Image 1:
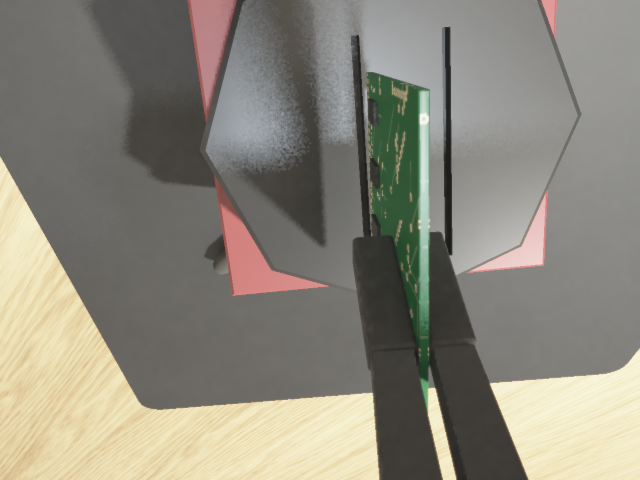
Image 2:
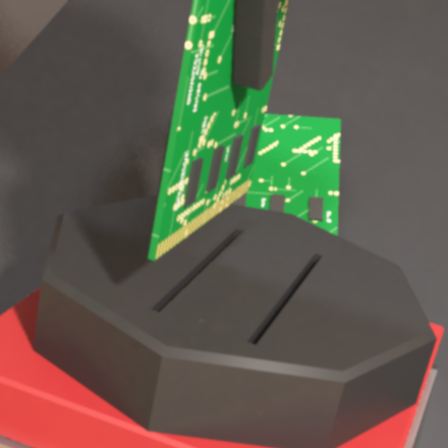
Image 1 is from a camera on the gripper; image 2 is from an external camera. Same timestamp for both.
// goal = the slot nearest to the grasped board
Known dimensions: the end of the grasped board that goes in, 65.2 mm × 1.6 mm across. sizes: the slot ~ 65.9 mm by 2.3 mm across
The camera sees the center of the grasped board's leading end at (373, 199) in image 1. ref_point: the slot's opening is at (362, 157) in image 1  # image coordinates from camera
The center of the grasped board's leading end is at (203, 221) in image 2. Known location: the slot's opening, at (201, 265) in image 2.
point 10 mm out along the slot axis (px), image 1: (366, 164)
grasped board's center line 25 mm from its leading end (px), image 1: (387, 228)
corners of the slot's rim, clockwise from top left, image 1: (350, 37), (359, 37), (372, 261), (365, 262)
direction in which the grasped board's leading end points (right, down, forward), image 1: [-0.04, -0.32, 0.95]
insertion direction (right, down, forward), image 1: [-0.04, -0.33, 0.94]
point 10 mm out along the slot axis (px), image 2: (208, 231)
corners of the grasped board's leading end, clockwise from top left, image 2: (150, 257), (242, 190), (247, 192), (156, 260)
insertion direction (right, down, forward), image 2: [-0.19, 0.89, 0.42]
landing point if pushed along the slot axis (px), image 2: (192, 277)
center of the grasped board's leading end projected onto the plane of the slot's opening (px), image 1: (366, 185)

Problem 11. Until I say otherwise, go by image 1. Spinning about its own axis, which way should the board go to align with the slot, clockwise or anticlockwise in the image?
It should go anticlockwise.

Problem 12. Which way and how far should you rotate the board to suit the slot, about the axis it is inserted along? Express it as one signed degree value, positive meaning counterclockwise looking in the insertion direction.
+1.6°

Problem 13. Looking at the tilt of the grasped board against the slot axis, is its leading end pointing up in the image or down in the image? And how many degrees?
0.5° down

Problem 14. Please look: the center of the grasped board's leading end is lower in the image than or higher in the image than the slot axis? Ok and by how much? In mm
8.4 mm lower

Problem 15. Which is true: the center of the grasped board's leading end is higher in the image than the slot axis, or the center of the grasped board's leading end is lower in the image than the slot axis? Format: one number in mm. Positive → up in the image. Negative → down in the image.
-8.4

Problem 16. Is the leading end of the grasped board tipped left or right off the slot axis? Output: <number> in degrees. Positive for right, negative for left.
+0.4
